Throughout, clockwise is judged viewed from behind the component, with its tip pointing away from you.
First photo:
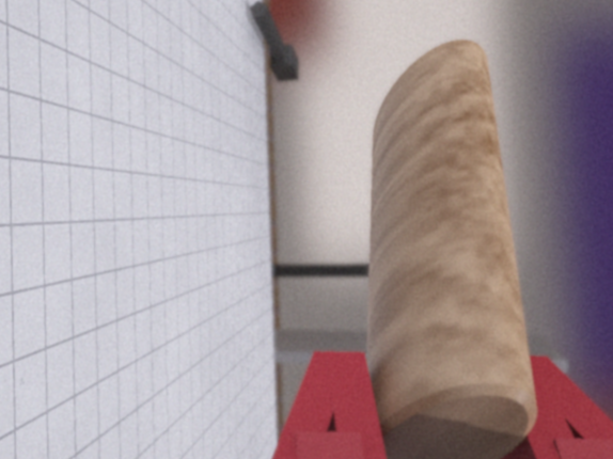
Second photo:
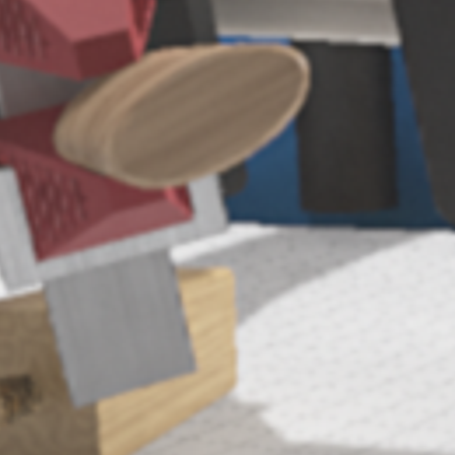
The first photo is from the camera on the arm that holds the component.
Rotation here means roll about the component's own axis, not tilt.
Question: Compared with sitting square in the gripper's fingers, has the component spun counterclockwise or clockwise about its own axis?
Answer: clockwise
